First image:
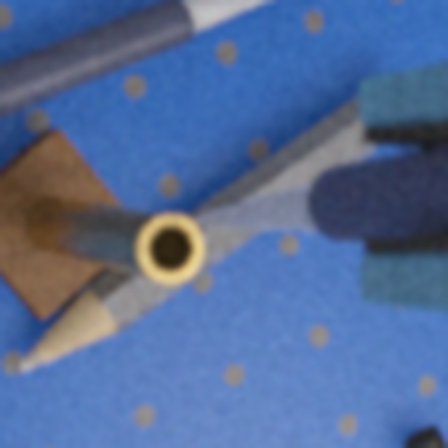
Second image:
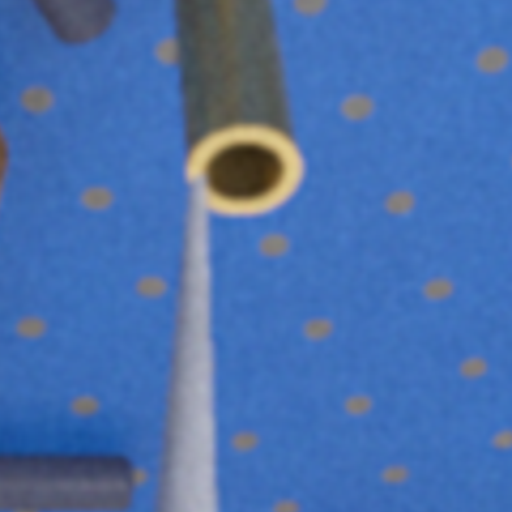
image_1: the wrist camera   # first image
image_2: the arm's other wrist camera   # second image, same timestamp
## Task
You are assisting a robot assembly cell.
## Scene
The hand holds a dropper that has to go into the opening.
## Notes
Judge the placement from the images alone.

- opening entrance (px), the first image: [171, 248]
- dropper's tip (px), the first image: [196, 221]
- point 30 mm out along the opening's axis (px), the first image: [261, 267]
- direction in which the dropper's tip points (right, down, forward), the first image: [-0.41, 0.00, 0.91]
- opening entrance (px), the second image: [244, 172]
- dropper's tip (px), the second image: [197, 180]
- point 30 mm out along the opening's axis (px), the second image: [281, 466]
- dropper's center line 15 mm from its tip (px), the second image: [191, 332]
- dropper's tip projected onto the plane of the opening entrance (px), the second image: [195, 153]
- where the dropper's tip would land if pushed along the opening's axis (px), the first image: [187, 219]

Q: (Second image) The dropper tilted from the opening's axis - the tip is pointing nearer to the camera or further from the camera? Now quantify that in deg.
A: 5 deg nearer

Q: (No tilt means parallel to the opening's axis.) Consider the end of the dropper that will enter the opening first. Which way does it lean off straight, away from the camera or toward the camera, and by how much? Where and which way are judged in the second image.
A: Toward the camera, 5°

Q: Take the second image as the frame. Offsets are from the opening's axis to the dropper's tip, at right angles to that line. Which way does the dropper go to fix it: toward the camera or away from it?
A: Away from the camera, 3 mm.

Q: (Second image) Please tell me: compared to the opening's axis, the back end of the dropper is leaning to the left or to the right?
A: left

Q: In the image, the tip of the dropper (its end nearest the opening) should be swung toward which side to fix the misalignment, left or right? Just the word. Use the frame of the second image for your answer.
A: left

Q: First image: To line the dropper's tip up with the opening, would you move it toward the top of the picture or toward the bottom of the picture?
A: down

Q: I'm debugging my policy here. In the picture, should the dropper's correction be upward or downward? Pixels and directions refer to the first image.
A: Downward
